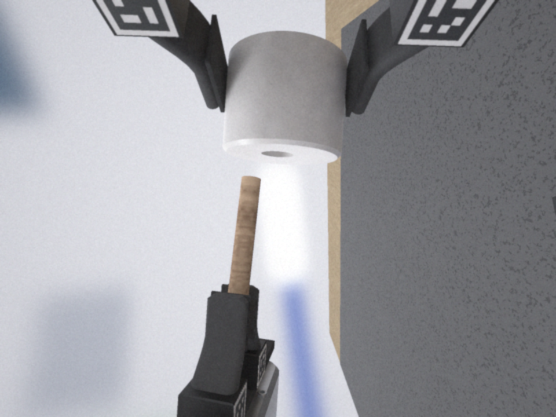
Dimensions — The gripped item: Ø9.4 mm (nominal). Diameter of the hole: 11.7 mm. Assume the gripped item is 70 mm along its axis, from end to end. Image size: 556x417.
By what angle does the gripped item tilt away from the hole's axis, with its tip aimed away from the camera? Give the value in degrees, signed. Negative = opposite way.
8
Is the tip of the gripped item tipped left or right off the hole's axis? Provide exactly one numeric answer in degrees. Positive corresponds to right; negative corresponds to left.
2
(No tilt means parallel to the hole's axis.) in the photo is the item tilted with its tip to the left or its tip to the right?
right
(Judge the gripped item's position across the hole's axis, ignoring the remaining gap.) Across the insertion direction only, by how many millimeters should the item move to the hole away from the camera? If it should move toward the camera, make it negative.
-36.0 mm
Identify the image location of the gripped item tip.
(251, 178)
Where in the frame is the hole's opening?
(277, 154)
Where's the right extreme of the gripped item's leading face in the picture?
(261, 179)
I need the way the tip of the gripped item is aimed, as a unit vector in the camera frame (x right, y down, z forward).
[0.10, -0.99, 0.14]
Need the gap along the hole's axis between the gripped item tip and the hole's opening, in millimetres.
5.8
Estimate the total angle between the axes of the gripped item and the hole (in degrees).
8
